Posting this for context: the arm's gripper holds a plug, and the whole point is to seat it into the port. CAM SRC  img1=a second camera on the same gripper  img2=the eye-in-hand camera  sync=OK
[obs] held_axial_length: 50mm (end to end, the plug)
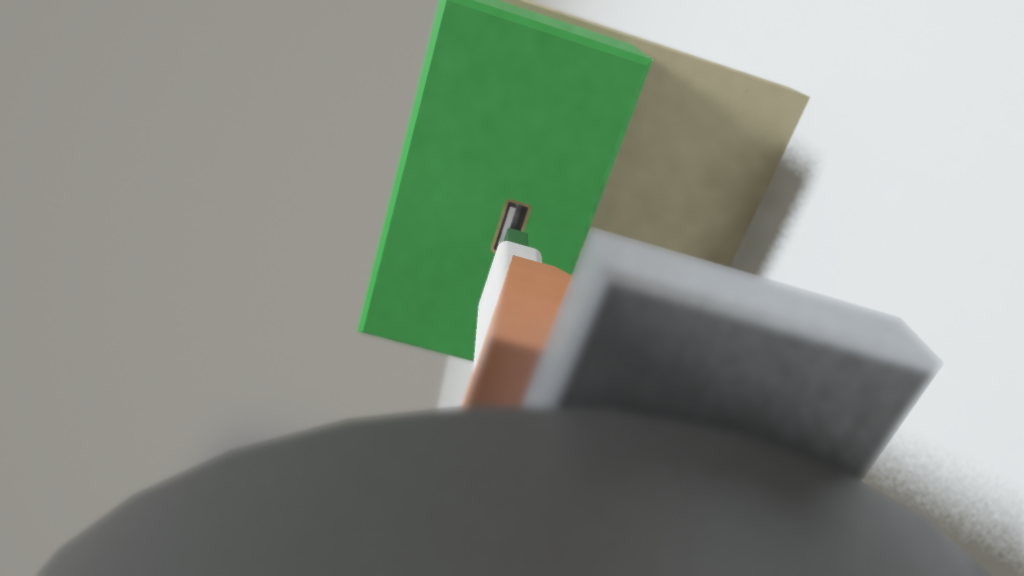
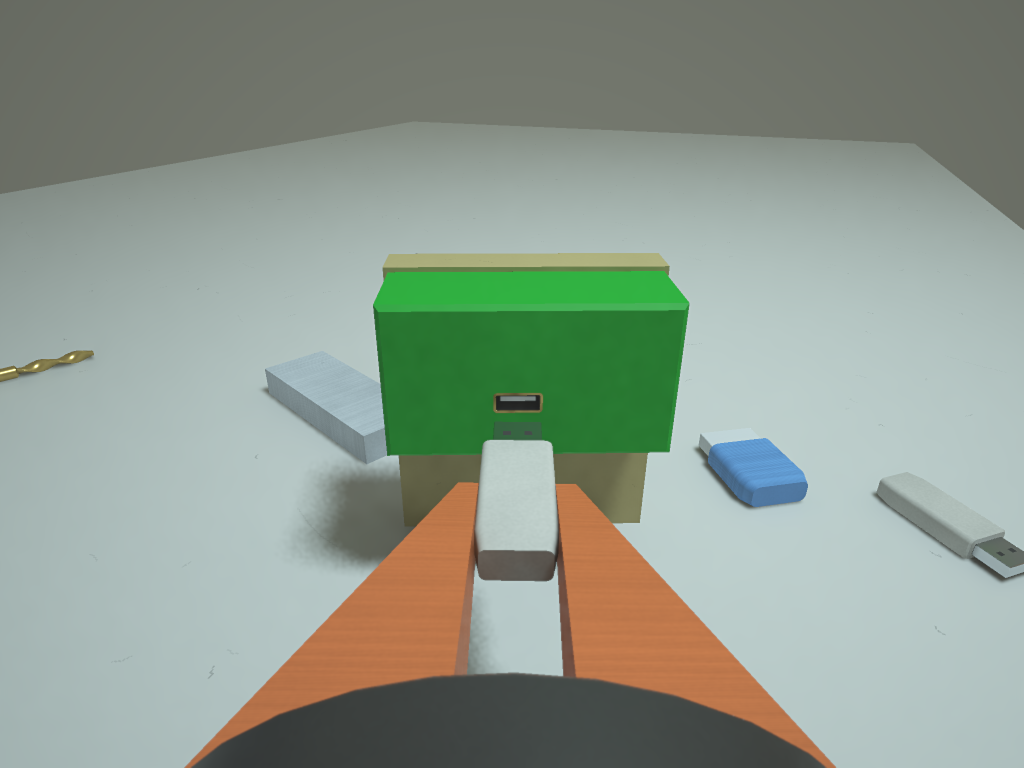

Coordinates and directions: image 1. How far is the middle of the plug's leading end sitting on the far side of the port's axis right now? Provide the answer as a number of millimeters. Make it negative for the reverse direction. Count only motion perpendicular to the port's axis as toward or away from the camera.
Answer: 0.6

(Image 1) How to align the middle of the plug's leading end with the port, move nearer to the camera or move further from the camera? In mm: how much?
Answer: 0.6 mm nearer

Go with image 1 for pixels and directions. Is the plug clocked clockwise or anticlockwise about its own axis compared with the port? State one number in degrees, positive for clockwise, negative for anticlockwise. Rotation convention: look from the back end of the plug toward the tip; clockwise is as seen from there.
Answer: 0.0

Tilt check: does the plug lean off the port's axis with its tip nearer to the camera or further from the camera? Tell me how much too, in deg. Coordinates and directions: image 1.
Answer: 2.4° nearer
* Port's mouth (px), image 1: (510, 228)
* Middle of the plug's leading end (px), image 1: (509, 254)
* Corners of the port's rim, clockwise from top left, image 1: (508, 201), (528, 207), (512, 255), (493, 249)
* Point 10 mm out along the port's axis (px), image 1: (511, 244)
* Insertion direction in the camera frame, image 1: [-0.01, -0.42, 0.91]
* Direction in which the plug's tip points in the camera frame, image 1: [0.00, -0.46, 0.89]
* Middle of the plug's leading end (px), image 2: (517, 429)
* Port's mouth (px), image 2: (518, 402)
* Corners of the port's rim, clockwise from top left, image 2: (495, 395), (540, 395), (540, 410), (495, 410)
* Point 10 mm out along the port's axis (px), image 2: (519, 421)
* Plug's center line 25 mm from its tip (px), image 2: (517, 486)
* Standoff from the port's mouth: 14.4 mm
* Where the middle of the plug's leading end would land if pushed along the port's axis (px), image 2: (515, 402)
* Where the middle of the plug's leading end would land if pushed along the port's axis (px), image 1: (509, 231)
